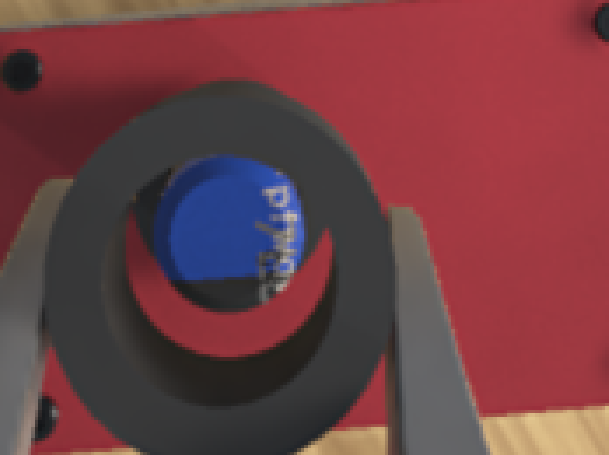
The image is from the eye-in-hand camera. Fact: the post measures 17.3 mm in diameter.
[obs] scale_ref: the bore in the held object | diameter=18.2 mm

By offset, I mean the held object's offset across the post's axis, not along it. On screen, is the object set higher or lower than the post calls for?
higher
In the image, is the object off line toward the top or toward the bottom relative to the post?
Toward the top
